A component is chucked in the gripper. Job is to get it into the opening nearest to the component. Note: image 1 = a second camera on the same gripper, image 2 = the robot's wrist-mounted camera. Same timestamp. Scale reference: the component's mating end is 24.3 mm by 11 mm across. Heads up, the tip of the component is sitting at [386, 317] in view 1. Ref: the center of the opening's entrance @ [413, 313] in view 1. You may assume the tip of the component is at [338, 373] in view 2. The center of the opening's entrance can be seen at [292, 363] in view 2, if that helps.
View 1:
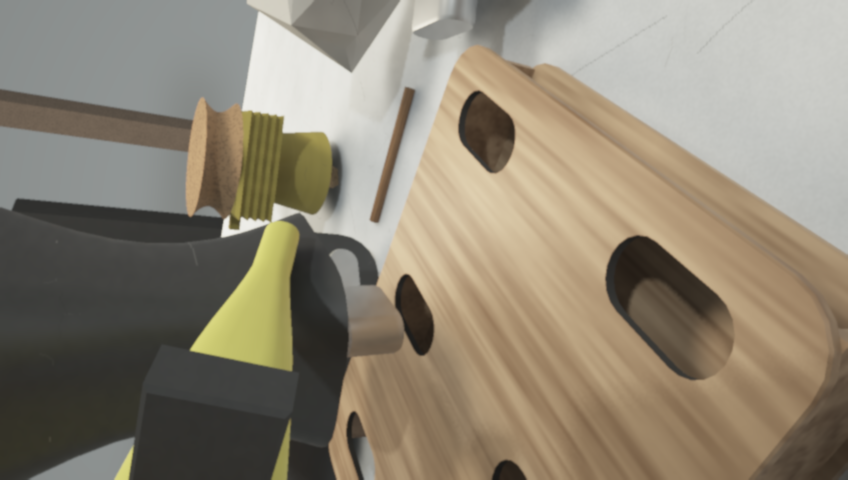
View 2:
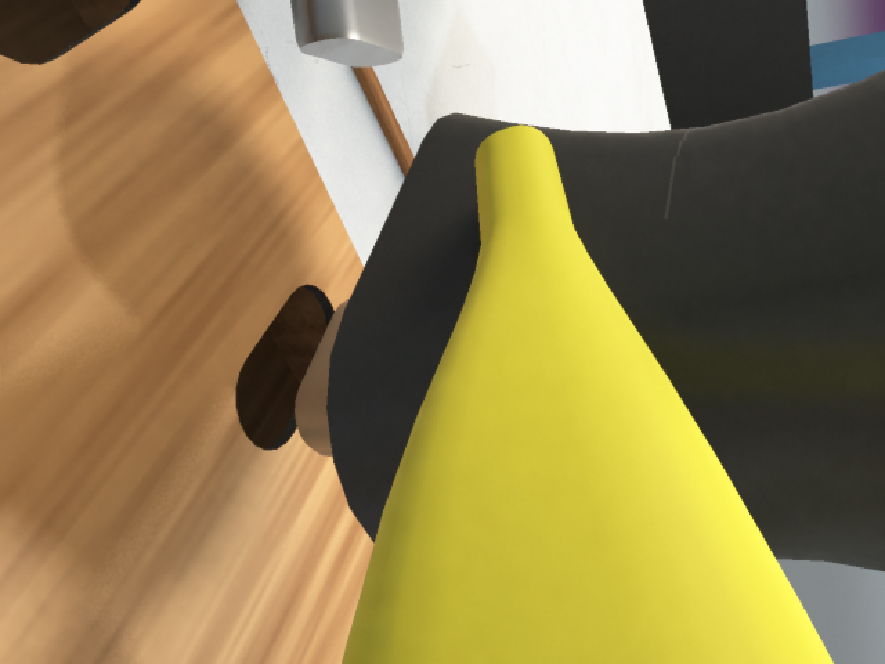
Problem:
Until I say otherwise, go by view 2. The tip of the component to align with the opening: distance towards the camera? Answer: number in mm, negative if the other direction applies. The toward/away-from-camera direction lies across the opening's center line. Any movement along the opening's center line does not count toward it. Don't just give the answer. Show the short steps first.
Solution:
View 2: leading end at [338, 373], opening at [292, 363]
View 1: leading end at [386, 317], opening at [413, 313]
Let g be the gap along the axis, d the offset away from view 2's camera, and s the offset downward in view 2
s ≈ 1.6 mm
In view 2 it looks 6.0 mm out along the axis: 0.8 g + 0.6 d - 0.01 s = 6.0
In view 1 it looks 1.3 mm across the axis (down is positive): -0.98 d - 0.18 s = 1.3
Solving: g = 8.7 mm, d = -1.6 mm
Final answer: -1.6
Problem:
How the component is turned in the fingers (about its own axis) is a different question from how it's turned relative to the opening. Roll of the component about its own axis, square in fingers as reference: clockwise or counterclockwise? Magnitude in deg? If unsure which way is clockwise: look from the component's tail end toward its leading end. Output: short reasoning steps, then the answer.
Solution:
Across its leading end, its midline runs from [307, 444] to [365, 310]
Square in the fingers, that would run from [300, 435] to [371, 318]
So it's rolled about 8° counterclockwise
Final answer: Counterclockwise, 8 degrees
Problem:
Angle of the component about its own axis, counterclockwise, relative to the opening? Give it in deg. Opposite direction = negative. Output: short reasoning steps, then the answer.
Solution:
Across its leading end, its midline runs from [307, 444] to [365, 310]
Matched to the opening, that would run from [300, 436] to [371, 318]
So it's rolled about 8° counterclockwise
Final answer: 8
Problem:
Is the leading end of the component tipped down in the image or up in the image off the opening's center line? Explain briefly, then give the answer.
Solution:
Leading end at [338, 373]
50 mm back along its center line: [723, 336]
If it were straight, that would be at [730, 355]
The difference has a component of 19.2 px up in the image
At about 9.54 px/mm, that's 19.2 / 9.54 = 2.0 mm
Its tail end leans asin(2.0 / 50) = 2° that way, so its leading end points down in the image
Final answer: Down
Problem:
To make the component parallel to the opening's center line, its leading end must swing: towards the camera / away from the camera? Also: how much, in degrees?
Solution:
Towards, 4 degrees
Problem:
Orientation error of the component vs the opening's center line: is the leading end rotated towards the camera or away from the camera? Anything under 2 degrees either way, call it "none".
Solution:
Away
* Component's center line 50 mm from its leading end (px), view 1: [187, 330]
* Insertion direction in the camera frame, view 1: [0.88, 0.08, 0.47]
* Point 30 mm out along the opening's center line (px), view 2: [488, 353]
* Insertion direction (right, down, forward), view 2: [-0.90, 0.06, 0.44]
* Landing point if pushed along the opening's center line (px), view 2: [285, 375]
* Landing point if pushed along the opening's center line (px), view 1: [416, 318]
